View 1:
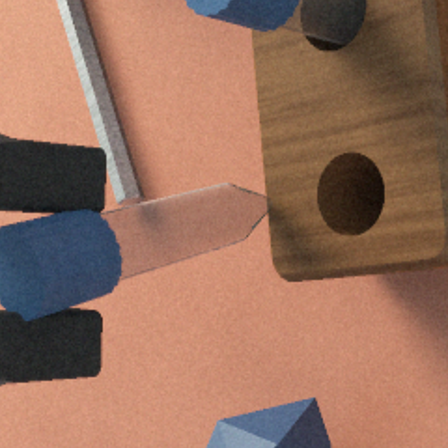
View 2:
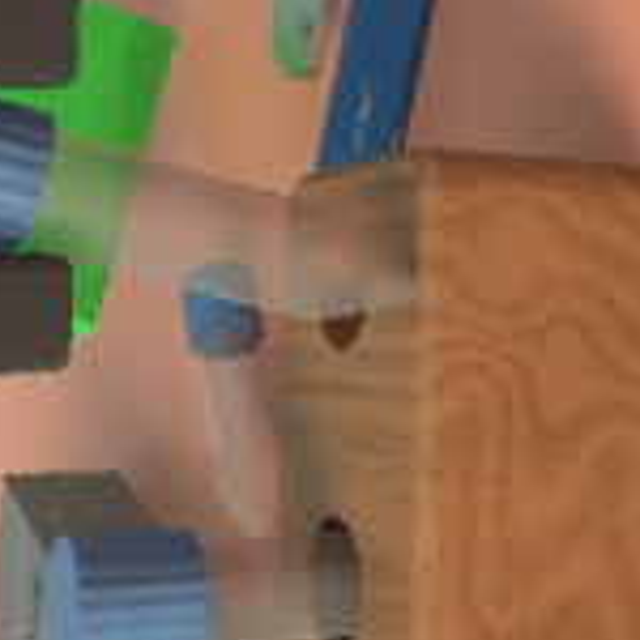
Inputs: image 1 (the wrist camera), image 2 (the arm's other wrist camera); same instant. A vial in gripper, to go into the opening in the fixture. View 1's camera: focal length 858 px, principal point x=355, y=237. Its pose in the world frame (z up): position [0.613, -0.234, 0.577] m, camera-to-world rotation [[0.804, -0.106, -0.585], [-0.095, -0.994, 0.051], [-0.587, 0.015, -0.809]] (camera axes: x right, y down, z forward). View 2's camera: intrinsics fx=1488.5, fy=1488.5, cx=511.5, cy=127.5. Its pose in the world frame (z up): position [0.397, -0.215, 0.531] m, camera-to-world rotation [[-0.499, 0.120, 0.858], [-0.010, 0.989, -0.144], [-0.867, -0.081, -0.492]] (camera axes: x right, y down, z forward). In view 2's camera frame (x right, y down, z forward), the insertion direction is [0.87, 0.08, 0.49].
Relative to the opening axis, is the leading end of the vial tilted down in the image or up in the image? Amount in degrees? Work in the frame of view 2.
Down, 11.6 degrees
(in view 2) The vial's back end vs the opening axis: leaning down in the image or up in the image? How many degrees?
Up, 11.6 degrees
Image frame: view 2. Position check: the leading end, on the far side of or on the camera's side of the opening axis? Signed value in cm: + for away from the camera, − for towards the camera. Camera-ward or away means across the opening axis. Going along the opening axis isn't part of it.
-1.7
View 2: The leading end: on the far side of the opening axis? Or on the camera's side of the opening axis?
Camera's side
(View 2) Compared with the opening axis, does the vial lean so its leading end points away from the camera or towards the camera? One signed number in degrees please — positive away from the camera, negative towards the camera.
1.2
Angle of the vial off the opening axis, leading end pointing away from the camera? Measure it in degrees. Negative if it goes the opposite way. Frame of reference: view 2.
1.2
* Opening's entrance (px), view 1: x=350, y=194
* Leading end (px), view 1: x=266, y=203
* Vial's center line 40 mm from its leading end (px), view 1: x=61, y=260
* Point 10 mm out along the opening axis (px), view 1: x=309, y=192
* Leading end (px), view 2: x=412, y=288
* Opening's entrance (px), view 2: x=342, y=284
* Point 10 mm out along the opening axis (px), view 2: x=247, y=282
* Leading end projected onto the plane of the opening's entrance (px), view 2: x=416, y=288
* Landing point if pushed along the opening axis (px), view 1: x=268, y=203
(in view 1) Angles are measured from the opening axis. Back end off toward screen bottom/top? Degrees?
Toward screen bottom, 11.7°
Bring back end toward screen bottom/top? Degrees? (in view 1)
Toward screen top, 11.7°
